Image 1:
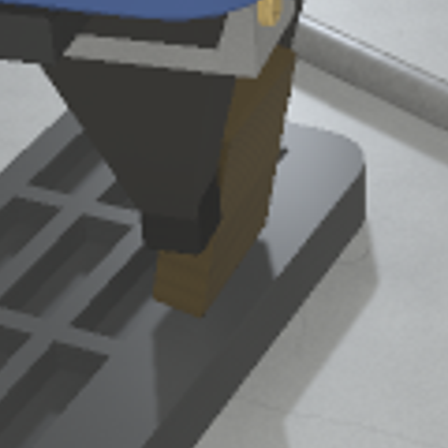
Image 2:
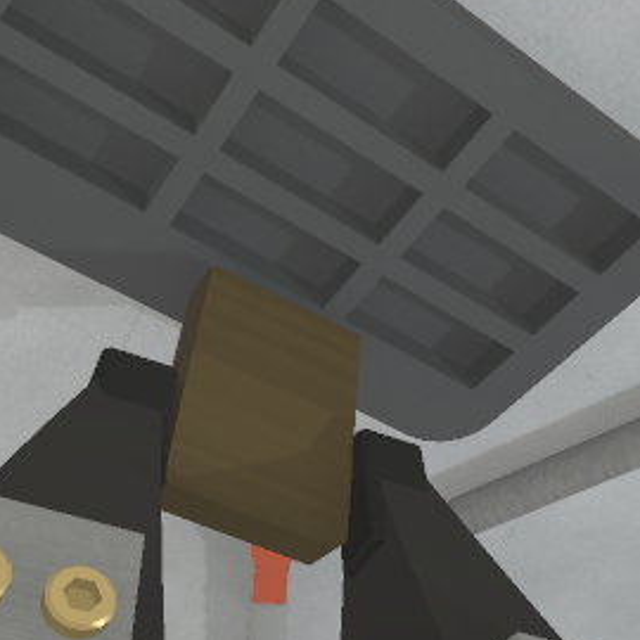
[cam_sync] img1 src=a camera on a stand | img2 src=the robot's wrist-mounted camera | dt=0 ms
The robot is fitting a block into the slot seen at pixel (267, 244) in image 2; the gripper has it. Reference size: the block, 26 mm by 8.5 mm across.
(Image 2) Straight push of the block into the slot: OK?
Not yet. Swing the block's rear end 7.5 deg right and 9.8 deg to the near side, pivoting on its leading end. Twist it 3.7 deg clockwise, as seen from its rear end. Move the block 1 mm left and 12 mm to the near side. Then push it straight in.

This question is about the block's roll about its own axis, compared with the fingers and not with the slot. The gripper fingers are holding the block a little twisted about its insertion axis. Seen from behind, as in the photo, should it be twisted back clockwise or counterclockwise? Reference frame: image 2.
Counterclockwise

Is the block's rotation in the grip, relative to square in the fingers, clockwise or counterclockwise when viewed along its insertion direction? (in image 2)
Clockwise
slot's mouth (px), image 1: [139, 284]
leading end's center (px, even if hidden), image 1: [210, 265]
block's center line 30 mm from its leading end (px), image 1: [233, 120]
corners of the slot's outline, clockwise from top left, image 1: [154, 231], [207, 244], [123, 341], [68, 325]
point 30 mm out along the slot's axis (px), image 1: [122, 126]
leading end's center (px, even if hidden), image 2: [276, 312]
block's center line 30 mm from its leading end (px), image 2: [250, 477]
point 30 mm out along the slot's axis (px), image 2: [269, 380]
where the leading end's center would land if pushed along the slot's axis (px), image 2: [276, 308]
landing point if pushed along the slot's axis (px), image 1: [210, 270]

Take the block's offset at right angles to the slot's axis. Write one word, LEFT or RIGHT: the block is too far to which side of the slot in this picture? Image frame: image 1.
RIGHT

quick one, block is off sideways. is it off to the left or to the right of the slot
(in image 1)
to the right
